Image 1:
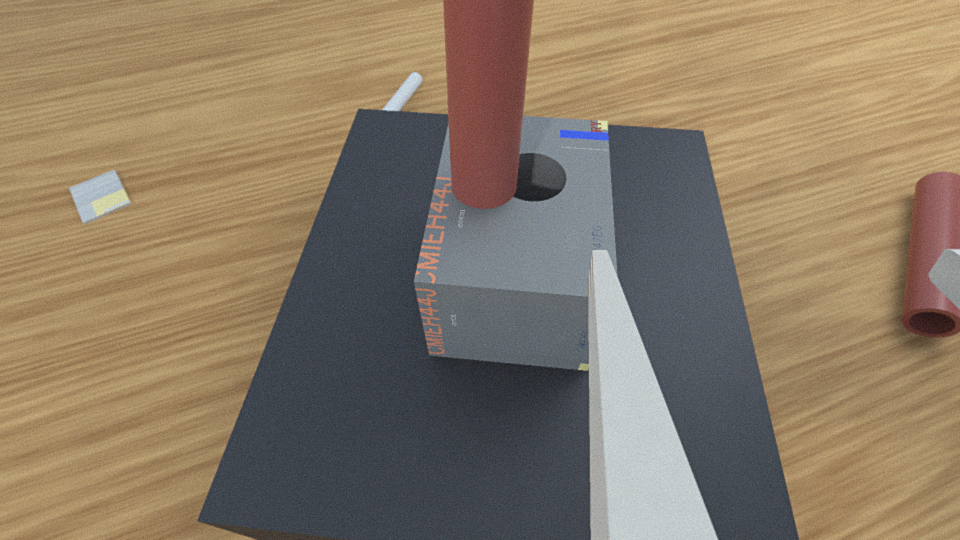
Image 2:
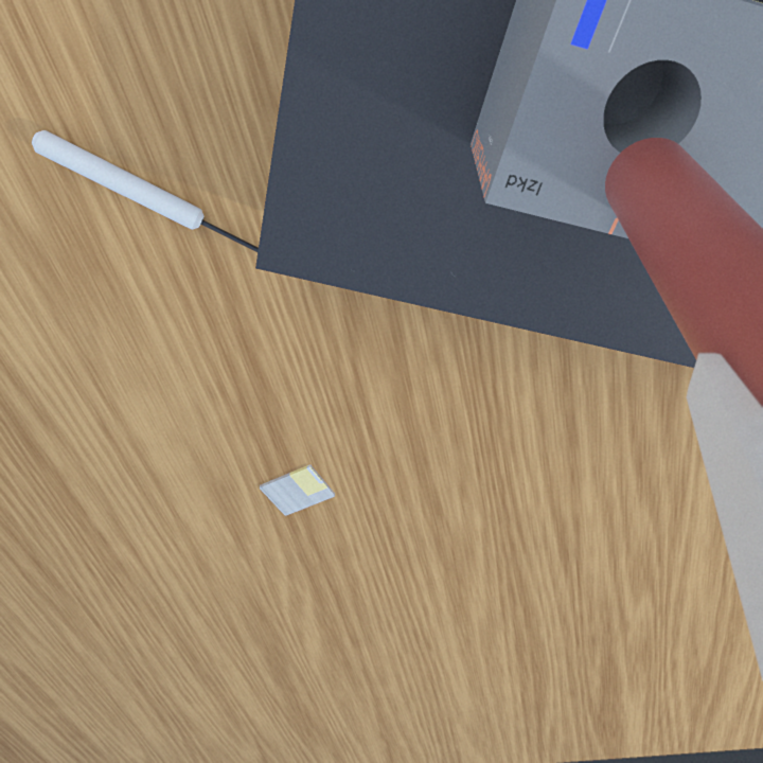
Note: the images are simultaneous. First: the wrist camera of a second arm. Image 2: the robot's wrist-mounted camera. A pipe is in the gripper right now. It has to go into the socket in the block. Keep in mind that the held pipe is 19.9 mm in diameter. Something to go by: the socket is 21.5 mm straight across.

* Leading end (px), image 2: [647, 180]
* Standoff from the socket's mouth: 0.7 mm
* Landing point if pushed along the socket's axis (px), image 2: [647, 179]

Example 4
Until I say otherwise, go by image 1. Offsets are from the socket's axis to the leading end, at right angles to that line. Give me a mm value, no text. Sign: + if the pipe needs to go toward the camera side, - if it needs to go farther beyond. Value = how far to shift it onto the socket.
-5.8

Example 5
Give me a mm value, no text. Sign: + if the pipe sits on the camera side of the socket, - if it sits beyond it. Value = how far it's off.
5.8

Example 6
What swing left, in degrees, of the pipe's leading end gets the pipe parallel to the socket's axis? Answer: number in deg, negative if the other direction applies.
-1

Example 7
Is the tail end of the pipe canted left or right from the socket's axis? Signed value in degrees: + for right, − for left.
1
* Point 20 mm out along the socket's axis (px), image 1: [538, 124]
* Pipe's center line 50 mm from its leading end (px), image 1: [488, 20]
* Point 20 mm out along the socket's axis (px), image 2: [680, 138]
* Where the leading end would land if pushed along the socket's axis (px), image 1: [483, 187]

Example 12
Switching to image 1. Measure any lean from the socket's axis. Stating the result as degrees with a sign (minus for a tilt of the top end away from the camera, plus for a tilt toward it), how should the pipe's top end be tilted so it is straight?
+3°

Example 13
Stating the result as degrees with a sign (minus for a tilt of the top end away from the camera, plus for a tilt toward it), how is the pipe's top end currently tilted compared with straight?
-3°
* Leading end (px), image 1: [483, 185]
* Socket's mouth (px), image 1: [532, 176]
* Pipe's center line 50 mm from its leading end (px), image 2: [717, 272]
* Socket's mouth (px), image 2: [651, 111]

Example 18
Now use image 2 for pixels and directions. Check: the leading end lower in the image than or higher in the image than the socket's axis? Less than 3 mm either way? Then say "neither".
Lower

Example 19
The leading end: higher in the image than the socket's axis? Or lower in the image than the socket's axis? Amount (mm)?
Lower, 15.7 mm

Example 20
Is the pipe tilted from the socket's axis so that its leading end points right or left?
Right
